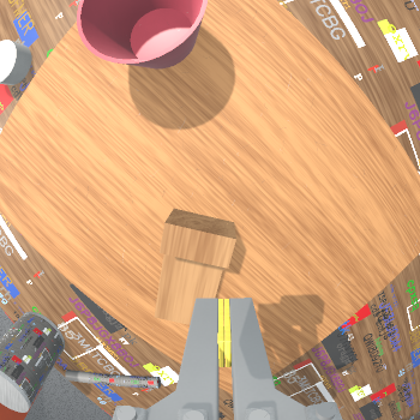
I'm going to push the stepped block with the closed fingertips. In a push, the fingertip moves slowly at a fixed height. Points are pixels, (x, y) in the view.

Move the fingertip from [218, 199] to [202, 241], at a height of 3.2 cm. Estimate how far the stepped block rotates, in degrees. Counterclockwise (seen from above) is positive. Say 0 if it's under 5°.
0
